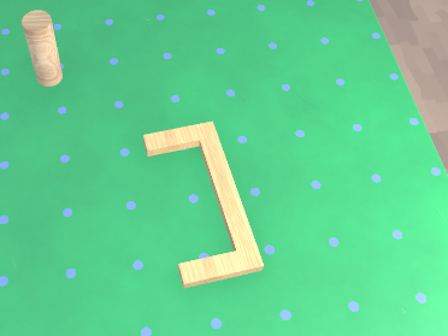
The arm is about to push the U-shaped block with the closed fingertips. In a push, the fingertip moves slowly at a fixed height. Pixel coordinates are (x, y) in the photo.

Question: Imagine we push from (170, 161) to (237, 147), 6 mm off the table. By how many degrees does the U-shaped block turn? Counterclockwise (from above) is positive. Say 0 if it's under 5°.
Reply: -21
